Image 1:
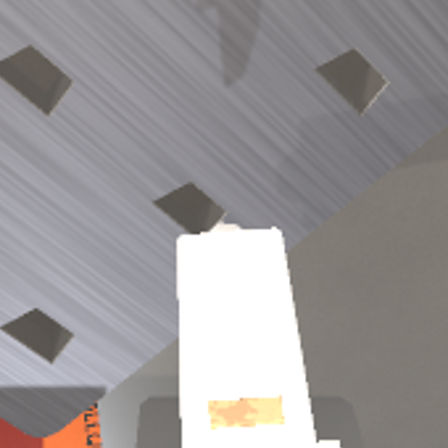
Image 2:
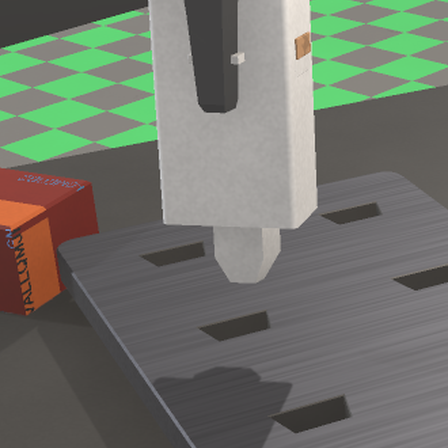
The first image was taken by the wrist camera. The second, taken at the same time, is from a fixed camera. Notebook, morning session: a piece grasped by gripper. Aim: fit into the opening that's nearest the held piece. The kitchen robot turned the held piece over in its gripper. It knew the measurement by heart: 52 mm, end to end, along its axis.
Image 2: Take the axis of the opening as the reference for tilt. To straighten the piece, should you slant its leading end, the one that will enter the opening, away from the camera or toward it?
away
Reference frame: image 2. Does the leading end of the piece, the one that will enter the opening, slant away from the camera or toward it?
toward
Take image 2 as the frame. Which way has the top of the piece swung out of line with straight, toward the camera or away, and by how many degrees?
Away from the camera, 8°
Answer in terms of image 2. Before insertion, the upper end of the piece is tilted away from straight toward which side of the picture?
Right
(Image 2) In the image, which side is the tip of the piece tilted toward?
Left
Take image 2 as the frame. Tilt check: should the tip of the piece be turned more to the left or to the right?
right
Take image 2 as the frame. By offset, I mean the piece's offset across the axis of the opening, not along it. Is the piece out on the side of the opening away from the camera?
No
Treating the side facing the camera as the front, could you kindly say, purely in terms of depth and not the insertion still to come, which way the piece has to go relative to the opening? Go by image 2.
Toward the back
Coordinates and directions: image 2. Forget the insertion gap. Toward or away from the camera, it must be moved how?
Away from the camera
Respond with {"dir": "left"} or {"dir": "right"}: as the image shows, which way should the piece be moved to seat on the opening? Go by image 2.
{"dir": "left"}
